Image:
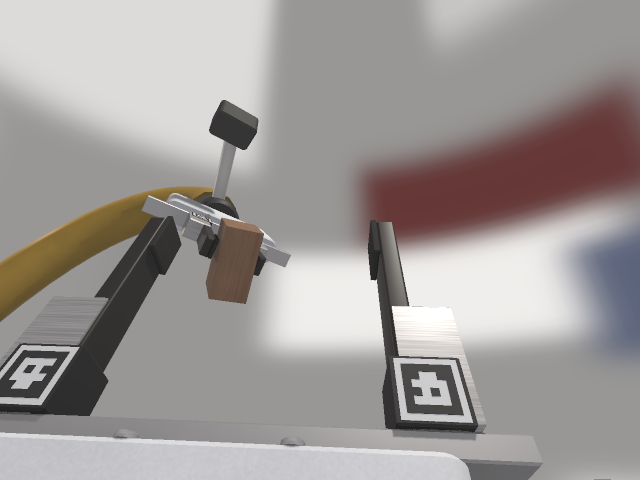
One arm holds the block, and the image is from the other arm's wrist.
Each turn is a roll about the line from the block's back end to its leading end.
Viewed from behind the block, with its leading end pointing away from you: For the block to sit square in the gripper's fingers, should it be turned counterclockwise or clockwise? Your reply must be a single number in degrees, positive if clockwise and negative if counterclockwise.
-11
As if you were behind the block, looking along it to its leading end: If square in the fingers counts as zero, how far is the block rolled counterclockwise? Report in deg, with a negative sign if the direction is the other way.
-11
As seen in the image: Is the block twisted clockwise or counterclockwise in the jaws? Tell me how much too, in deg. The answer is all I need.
Counterclockwise, 11 degrees
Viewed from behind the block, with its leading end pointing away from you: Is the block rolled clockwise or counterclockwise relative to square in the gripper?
Clockwise
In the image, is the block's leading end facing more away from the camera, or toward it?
Toward
